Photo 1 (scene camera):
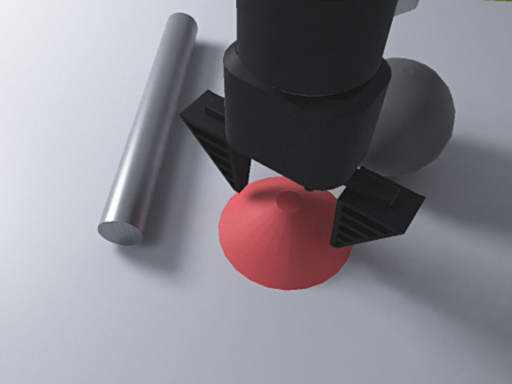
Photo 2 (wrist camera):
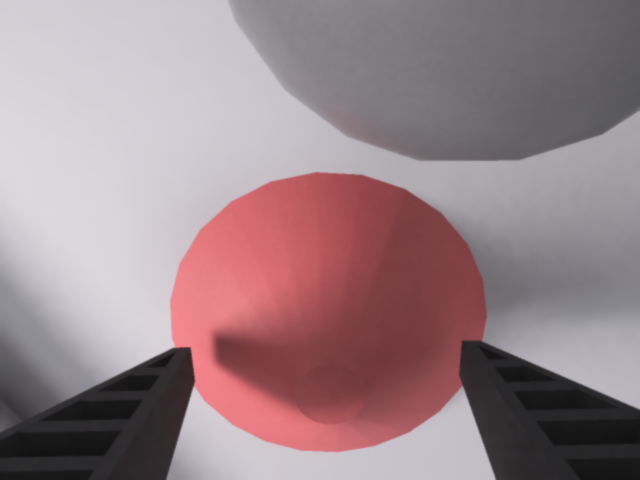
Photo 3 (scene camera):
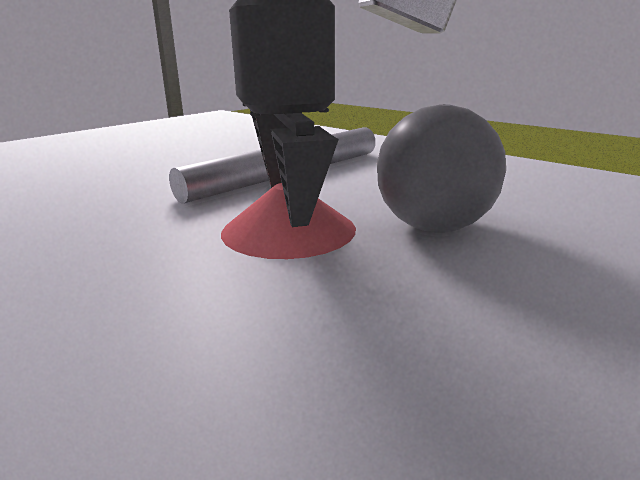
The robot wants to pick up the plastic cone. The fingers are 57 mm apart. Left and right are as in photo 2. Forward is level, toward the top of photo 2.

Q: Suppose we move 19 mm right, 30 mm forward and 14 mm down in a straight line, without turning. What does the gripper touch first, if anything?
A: The plastic cone
